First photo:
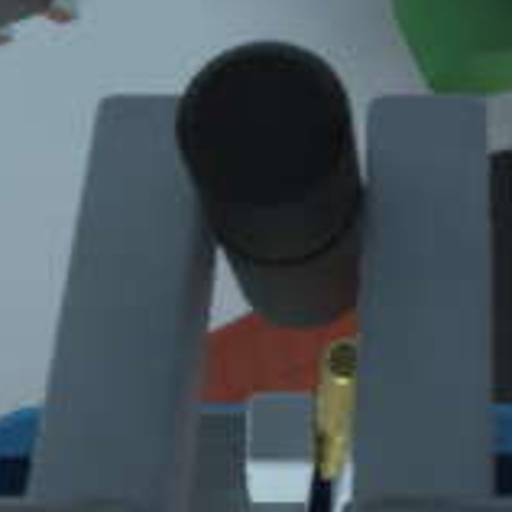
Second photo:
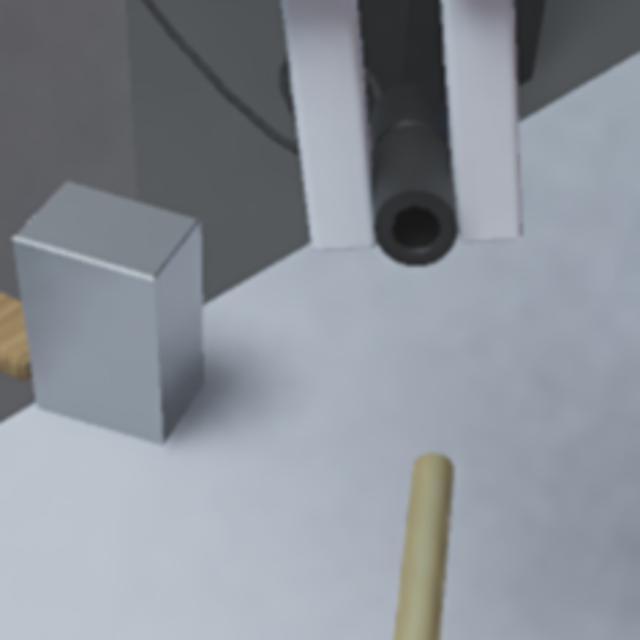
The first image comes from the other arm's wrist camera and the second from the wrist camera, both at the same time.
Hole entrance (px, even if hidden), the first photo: (304, 260)
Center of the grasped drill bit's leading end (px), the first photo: (345, 360)
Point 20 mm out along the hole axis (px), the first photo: (320, 318)
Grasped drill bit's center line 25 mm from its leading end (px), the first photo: (338, 401)
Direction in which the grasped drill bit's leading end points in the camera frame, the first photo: [0.10, -0.42, -0.90]
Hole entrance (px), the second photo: (416, 229)
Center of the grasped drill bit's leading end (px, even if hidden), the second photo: (433, 466)
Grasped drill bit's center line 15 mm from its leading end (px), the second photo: (425, 549)
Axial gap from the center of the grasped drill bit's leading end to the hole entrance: 51.4 mm
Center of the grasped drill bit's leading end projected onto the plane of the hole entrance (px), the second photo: (421, 247)
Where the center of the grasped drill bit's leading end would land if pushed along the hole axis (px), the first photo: (311, 228)
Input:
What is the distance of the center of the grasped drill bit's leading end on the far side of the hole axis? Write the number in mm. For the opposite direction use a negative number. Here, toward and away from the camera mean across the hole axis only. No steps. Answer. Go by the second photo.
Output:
3.0
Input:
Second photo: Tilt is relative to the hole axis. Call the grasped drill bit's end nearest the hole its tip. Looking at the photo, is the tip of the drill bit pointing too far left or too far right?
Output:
It's pointing too far right.
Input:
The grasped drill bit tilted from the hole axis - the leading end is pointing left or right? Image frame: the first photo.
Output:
Right
